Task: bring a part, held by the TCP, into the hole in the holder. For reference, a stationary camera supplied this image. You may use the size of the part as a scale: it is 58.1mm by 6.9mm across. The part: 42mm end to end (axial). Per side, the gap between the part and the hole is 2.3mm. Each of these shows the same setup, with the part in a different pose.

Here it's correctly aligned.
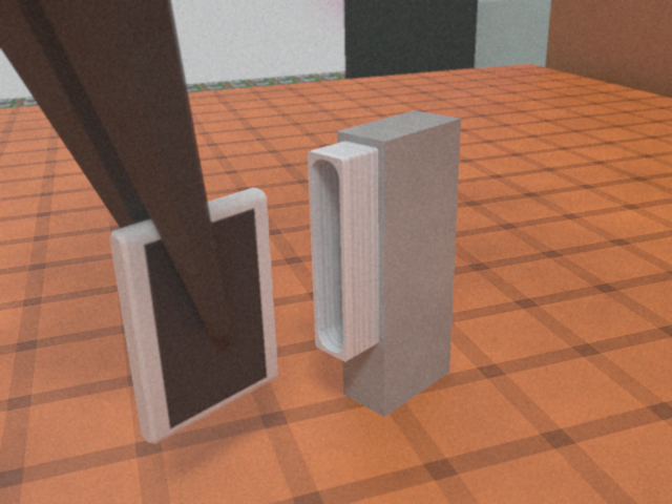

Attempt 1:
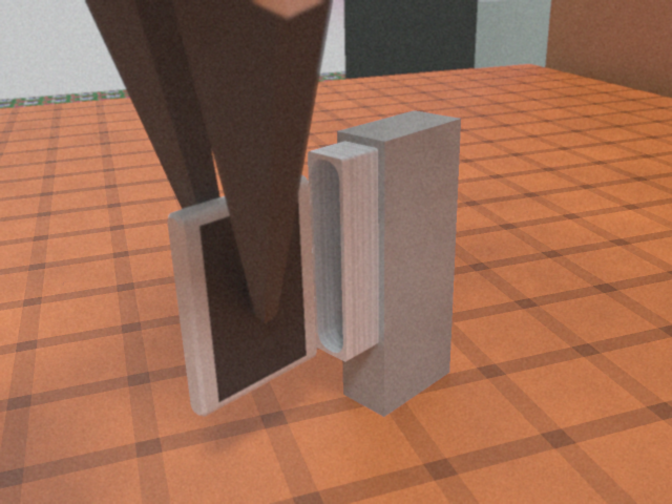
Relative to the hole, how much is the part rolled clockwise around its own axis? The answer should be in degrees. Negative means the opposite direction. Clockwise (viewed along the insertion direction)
0
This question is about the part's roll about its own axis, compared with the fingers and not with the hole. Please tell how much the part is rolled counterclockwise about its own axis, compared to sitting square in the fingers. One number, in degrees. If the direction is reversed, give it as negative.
+15
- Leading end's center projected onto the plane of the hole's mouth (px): (328, 260)

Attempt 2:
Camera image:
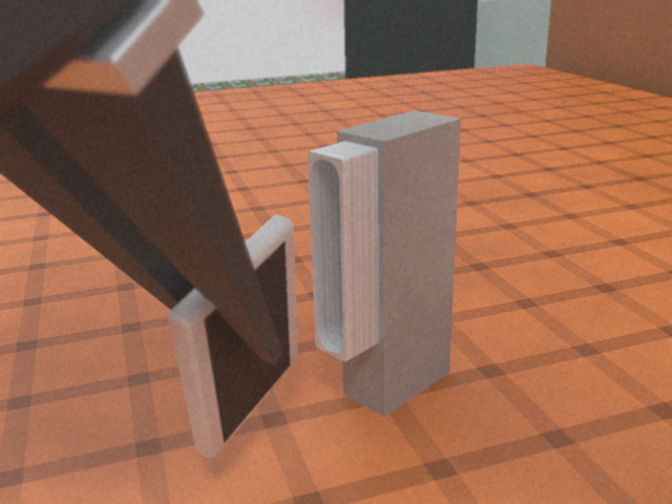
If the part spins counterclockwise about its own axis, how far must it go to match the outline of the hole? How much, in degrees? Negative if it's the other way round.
+14
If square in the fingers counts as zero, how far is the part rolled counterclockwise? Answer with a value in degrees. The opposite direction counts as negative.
-14
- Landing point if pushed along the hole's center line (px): (328, 274)

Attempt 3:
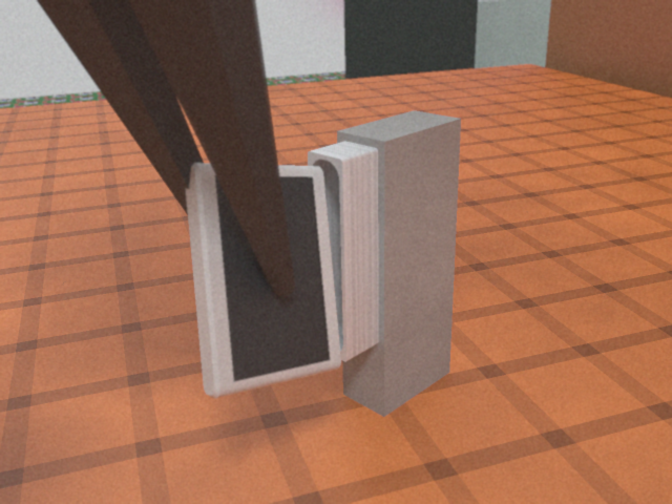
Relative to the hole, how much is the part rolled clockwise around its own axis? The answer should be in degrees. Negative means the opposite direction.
-20
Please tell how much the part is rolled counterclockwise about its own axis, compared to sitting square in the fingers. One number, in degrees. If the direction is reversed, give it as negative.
+20
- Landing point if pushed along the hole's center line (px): (343, 260)

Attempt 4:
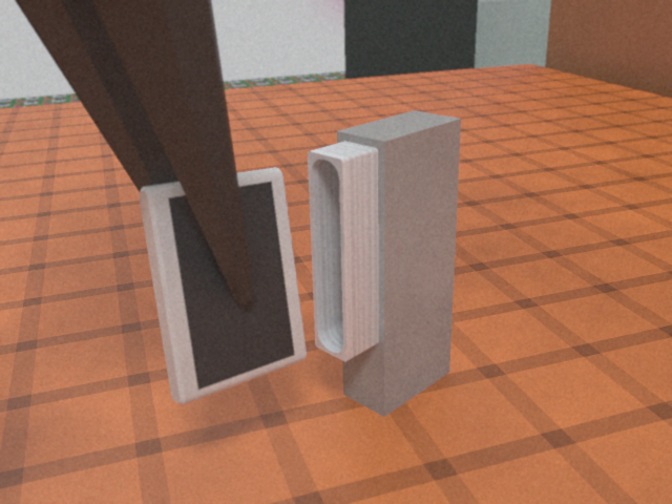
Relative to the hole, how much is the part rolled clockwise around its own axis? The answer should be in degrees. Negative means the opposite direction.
-14
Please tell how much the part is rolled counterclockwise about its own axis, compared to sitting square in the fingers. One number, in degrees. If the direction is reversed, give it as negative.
+14
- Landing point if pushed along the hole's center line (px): (315, 255)

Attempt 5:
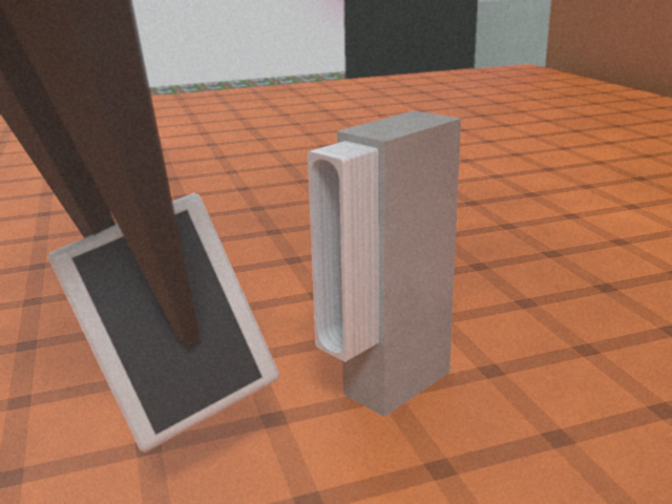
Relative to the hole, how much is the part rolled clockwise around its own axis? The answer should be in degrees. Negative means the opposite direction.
-25
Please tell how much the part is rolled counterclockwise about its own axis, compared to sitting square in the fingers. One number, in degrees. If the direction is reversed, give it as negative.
+29
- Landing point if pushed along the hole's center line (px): (309, 257)

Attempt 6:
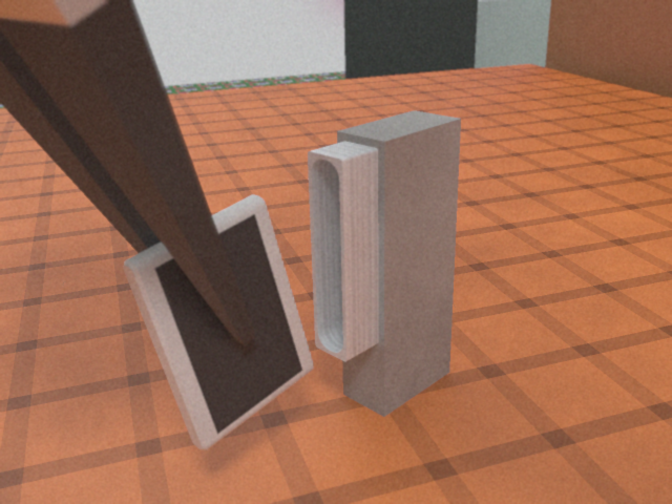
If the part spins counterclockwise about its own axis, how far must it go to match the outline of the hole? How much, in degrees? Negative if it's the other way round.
-8
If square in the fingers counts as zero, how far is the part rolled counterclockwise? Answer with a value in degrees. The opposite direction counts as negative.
+8
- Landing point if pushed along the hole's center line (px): (321, 269)
